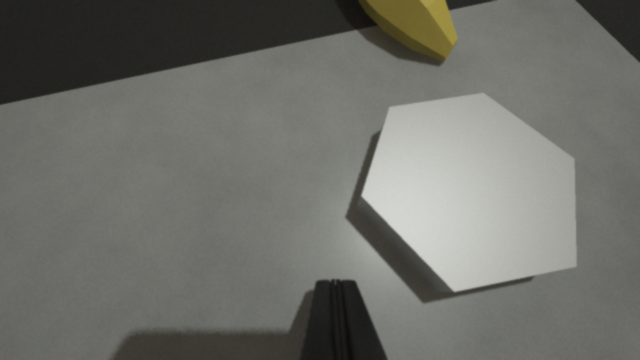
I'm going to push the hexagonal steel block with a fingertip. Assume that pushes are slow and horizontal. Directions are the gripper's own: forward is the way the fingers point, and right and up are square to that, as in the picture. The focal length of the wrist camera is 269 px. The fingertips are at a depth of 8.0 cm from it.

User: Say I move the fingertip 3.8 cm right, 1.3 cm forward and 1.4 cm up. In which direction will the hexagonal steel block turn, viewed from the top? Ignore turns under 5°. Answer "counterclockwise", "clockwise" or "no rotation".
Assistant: counterclockwise

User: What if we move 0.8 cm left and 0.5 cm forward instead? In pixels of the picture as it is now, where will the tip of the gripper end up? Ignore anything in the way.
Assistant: [308, 273]
